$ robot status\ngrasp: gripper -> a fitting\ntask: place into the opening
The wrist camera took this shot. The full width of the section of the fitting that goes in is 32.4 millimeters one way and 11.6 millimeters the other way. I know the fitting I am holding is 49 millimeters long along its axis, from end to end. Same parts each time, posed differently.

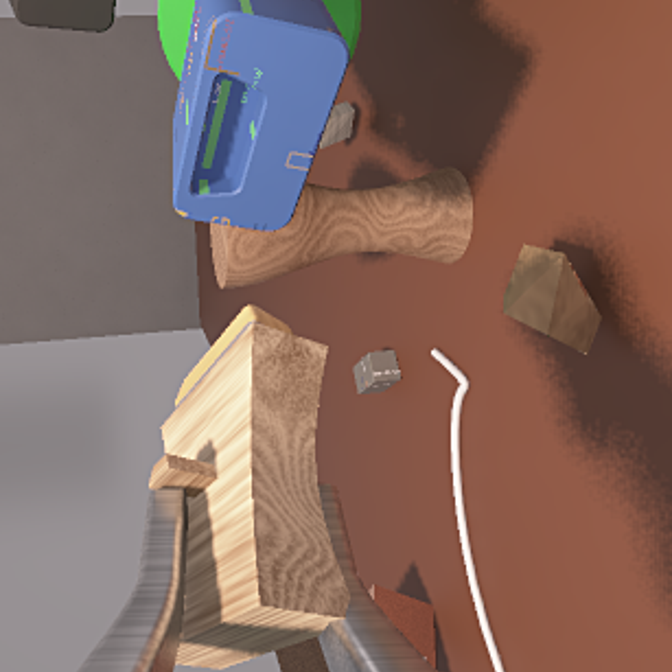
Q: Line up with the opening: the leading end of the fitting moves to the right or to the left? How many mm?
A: 4 mm right
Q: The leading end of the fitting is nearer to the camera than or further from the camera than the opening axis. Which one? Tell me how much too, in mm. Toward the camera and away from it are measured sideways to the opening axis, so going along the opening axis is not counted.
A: 9 mm further
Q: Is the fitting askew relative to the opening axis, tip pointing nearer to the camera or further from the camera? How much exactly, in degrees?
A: 7 deg nearer
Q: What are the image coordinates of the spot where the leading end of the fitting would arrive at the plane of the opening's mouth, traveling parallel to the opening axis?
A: (217, 174)

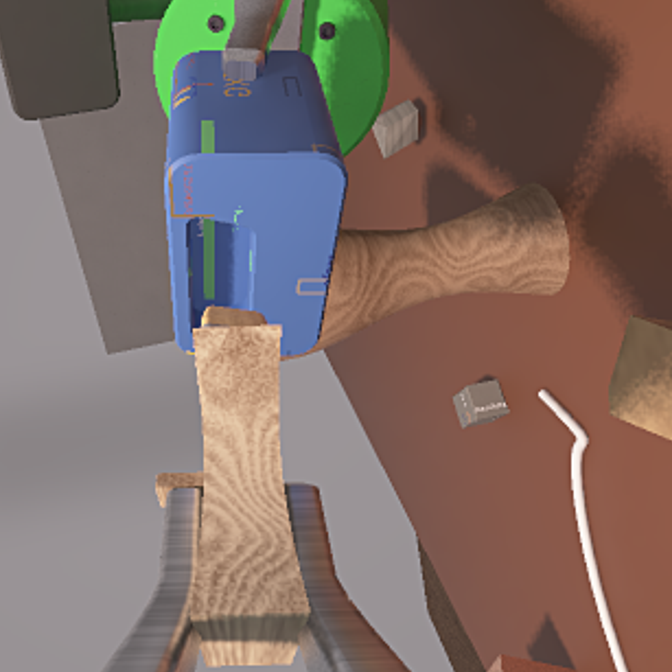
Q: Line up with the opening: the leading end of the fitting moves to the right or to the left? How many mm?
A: 2 mm left
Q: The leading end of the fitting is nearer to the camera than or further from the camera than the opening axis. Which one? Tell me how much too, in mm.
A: 2 mm nearer
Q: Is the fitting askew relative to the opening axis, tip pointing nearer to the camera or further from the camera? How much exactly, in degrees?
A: 7 deg nearer
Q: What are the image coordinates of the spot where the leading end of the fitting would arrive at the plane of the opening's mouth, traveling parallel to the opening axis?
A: (232, 274)

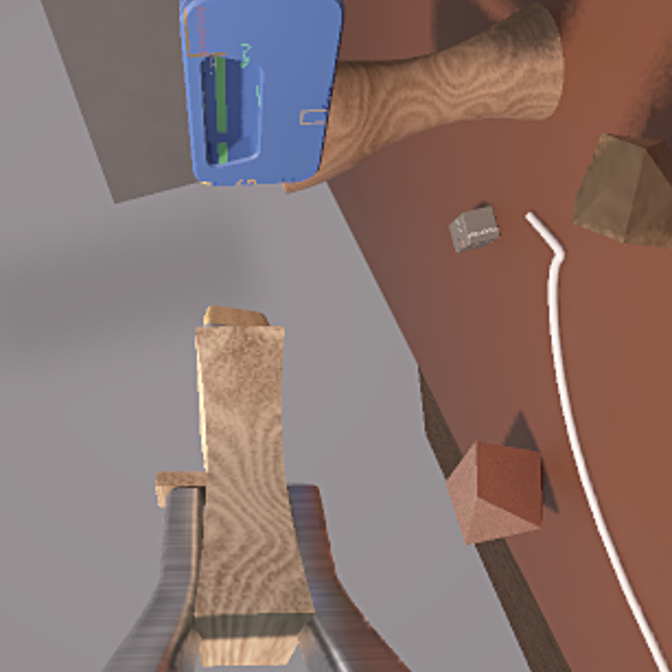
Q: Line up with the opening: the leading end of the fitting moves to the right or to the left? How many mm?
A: 3 mm right
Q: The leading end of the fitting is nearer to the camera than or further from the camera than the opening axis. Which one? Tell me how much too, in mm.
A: 2 mm nearer
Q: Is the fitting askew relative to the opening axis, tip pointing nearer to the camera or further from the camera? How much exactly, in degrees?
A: 8 deg further
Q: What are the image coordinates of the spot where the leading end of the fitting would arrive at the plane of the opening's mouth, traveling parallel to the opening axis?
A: (221, 111)

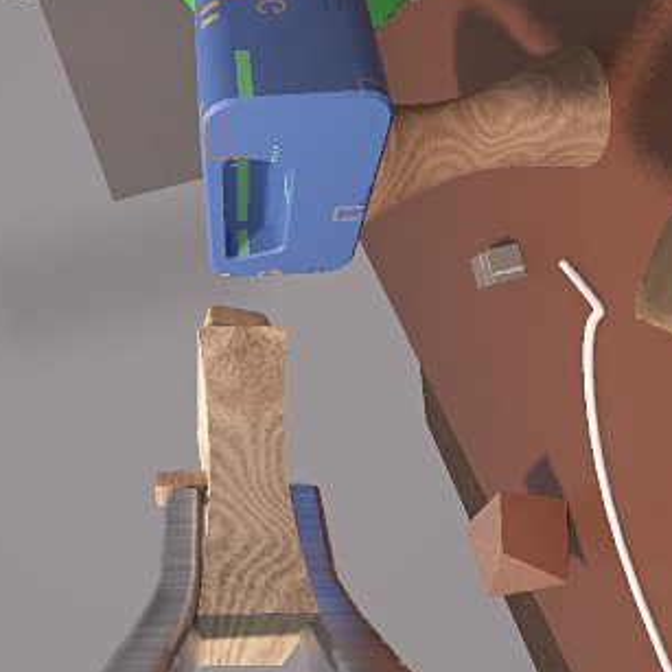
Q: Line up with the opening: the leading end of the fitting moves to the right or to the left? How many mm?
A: 7 mm right
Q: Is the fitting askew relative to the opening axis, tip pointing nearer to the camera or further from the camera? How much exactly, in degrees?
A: 9 deg further
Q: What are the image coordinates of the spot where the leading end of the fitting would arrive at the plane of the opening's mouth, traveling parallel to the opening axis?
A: (226, 216)

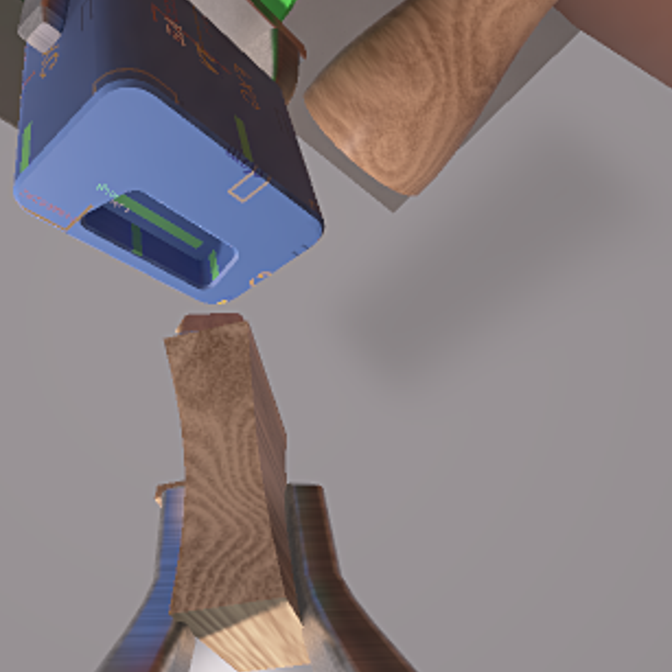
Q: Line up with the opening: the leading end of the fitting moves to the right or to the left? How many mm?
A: 8 mm left
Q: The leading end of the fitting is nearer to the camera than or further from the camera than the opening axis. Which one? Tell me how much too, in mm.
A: 9 mm further
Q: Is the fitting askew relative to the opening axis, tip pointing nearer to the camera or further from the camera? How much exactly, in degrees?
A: 5 deg further
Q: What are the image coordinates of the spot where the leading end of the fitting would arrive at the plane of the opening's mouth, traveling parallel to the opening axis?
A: (213, 266)

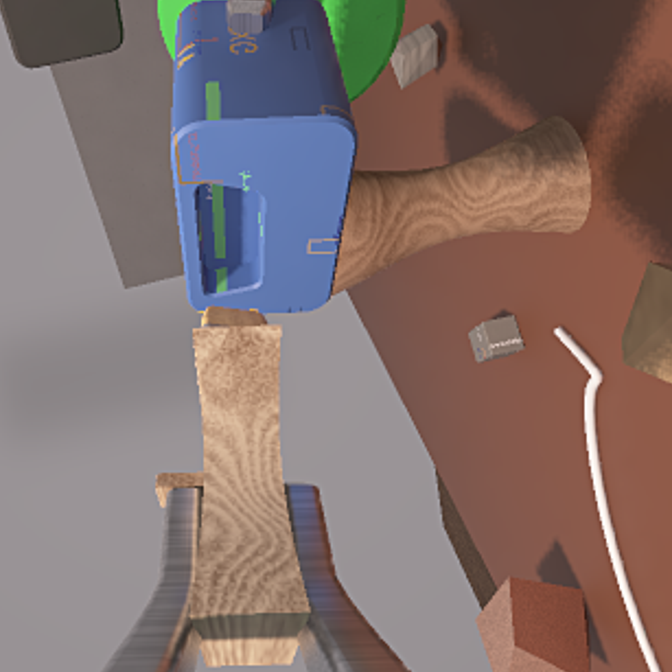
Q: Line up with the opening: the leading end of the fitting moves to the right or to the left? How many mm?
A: 0 mm
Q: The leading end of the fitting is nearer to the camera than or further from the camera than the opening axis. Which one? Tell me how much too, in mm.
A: 0 mm
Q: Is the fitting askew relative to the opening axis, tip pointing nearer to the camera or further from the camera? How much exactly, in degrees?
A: 0 deg
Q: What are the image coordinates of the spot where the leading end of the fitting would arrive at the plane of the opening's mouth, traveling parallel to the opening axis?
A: (231, 245)

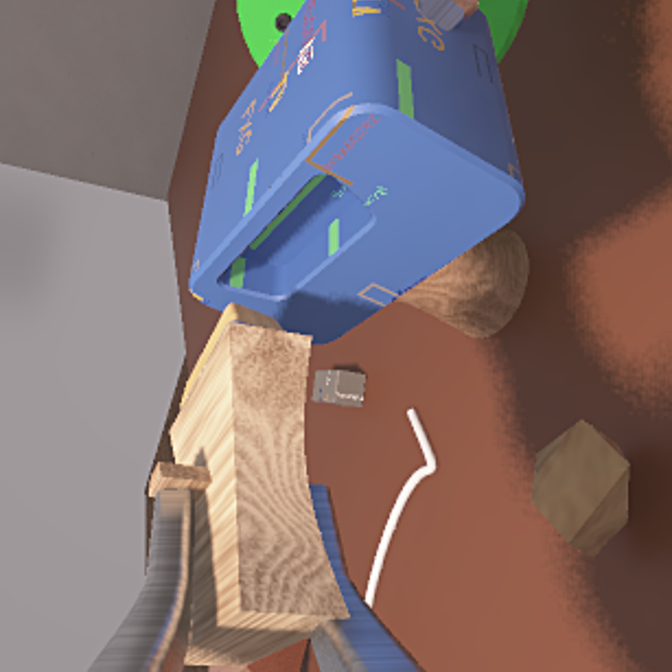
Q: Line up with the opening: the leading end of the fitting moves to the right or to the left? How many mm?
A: 9 mm right
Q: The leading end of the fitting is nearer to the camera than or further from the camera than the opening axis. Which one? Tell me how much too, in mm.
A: 18 mm further
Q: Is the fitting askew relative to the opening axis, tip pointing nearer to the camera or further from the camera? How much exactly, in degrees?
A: 4 deg further
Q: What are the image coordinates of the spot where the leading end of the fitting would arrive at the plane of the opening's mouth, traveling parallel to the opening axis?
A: (237, 303)

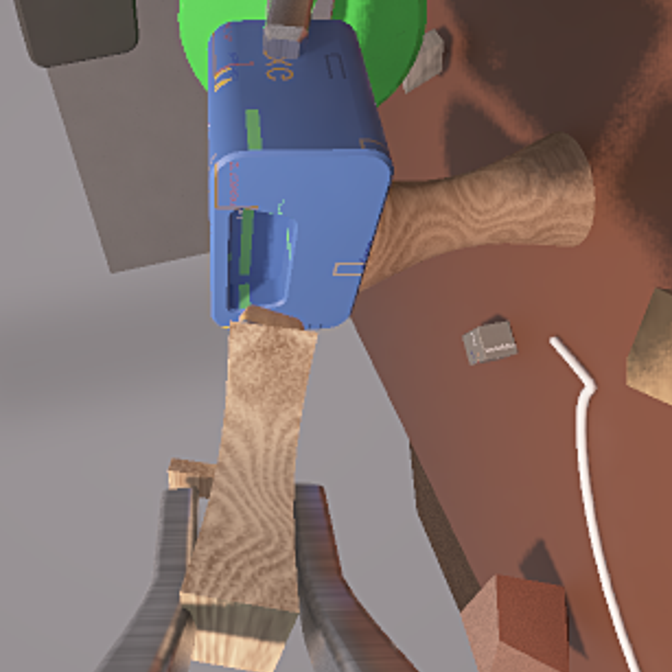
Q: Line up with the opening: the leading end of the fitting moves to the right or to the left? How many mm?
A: 1 mm left
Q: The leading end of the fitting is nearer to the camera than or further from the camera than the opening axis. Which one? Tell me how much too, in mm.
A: 4 mm nearer
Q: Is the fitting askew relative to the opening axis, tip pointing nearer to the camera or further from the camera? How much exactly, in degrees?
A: 5 deg further
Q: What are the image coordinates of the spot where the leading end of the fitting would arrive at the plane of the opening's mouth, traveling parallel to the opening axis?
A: (261, 253)
